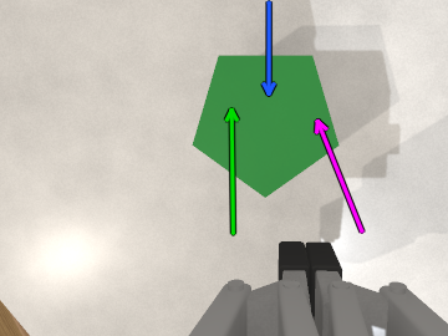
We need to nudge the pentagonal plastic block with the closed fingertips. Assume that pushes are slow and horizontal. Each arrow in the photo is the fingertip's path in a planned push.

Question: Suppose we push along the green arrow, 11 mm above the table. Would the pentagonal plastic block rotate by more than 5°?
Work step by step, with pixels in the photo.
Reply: The push goes from (233, 233) to (231, 109).
In the photo, it goes mostly up.
The center of mass is at (267, 122).
The push's line passes left of the center of mass.
Pushing up, left of the center of mass, turns it clockwise.
Answer: Yes
